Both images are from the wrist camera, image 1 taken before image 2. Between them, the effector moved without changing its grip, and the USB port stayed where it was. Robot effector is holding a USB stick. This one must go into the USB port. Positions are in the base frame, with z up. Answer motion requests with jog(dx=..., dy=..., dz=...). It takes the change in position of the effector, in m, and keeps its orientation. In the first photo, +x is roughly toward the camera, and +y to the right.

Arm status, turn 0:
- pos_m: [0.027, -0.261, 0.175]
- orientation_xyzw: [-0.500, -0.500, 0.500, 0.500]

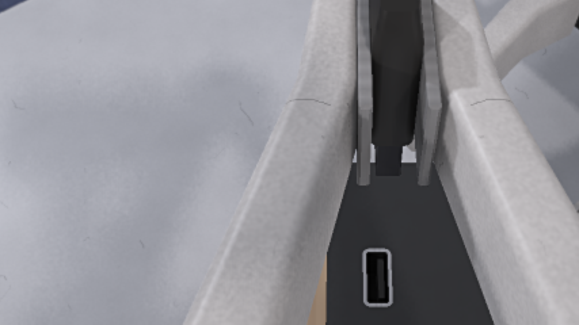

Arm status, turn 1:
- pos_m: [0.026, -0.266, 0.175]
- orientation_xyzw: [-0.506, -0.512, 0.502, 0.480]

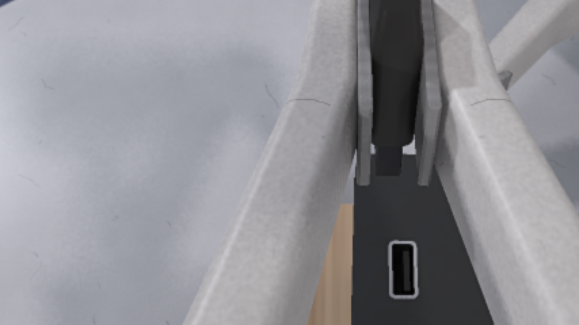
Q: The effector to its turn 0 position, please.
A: jog(dx=0.001, dy=0.005, dz=0.000)
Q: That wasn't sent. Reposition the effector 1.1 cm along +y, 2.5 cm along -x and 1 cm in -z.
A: jog(dx=-0.025, dy=0.011, dz=-0.010)
